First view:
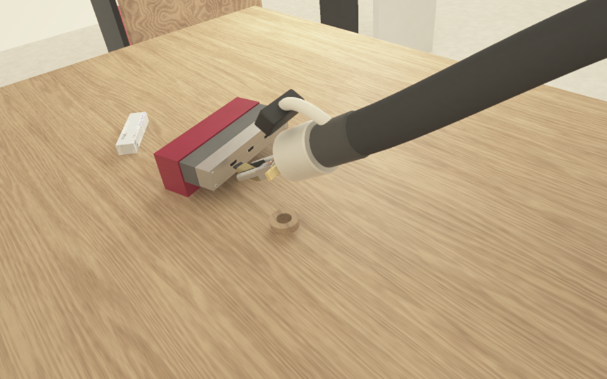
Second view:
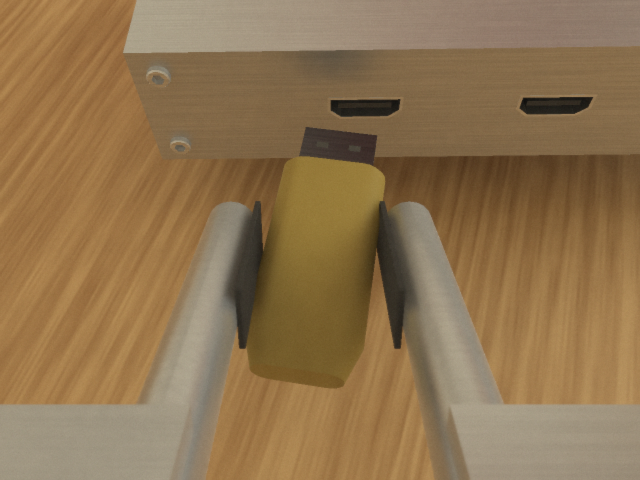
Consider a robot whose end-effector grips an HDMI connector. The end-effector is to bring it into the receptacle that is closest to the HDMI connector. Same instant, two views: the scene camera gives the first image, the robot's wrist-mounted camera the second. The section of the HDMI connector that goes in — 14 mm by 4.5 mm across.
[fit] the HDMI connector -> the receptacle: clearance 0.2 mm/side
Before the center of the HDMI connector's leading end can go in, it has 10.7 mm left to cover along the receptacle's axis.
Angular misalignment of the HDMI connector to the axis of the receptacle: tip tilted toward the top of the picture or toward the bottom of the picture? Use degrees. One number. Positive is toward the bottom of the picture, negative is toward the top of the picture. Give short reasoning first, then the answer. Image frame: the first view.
Tip at [236, 165]
10 mm back along its center line: [241, 167]
If it were straight, that would be at [242, 167]
The difference has a component of 0.8 px toward the bottom of the picture
At about 0.75 px/mm, that's 0.8 / 0.75 = 1.1 mm
Its back end leans asin(1.1 / 10) = 6° that way, so its tip points toward the top of the picture
Final answer: -6
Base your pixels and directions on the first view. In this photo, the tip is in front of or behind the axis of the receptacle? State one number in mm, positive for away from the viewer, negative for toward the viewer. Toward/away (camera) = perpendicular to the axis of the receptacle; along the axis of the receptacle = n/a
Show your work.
The first view: tip at [236, 165], receptacle at [233, 163]
The second view: tip at [341, 138], receptacle at [364, 108]
Let g be the gap along the axis, d the offset away from the first view's camera, and s the offset downward in the first view
s ≈ 1.6 mm
In the first view it looks 5.2 mm out along the axis: 0.8 g + 0.6 d = 5.2
In the second view it looks -5.0 mm across the axis (right is positive): 0.67 d - 0.74 s = -5.0
Solving: g = 10.8 mm, d = -5.7 mm
Final answer: -5.7
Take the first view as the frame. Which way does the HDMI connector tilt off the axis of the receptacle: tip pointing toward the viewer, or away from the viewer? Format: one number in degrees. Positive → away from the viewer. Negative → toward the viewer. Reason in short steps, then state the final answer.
If it were straight, the HDMI connector would be seen about 54° from end-on
It's seen about 47° from end-on
Its back end leans 54 - 47 = 7° toward the viewer, so its tip points away from the viewer
Final answer: 7
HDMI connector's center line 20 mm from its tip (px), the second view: [325, 220]
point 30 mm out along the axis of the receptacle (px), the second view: [371, 227]
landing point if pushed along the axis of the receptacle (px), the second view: [340, 99]
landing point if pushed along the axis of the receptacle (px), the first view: [230, 163]
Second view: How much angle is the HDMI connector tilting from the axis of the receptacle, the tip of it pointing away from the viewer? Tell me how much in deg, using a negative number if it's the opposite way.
1
